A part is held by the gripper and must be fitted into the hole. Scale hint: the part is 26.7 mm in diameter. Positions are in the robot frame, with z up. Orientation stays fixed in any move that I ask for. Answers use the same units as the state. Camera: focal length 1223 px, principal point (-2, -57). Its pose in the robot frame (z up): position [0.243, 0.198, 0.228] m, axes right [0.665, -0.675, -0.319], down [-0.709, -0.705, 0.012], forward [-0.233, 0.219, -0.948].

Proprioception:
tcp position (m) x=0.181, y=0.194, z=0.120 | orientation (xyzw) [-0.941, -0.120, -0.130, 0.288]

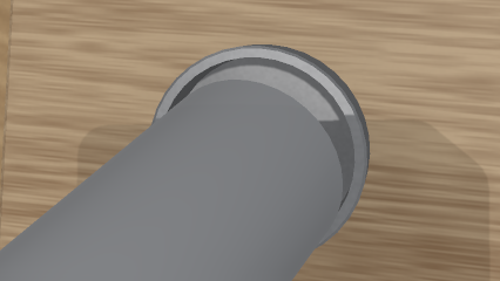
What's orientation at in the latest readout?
[-0.941, -0.120, -0.130, 0.288]
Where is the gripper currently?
x=0.181, y=0.194, z=0.120
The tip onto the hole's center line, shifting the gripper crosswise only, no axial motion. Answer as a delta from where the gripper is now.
x=0.000, y=0.001, z=0.000
